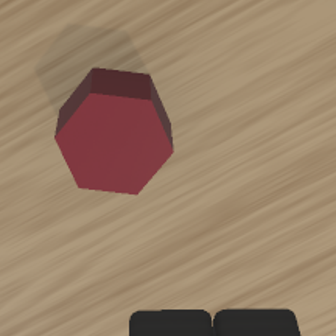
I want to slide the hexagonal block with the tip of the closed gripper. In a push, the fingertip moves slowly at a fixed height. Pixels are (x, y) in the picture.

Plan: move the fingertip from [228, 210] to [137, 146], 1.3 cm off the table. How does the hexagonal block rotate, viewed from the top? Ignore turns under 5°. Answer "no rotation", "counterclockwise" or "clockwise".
no rotation
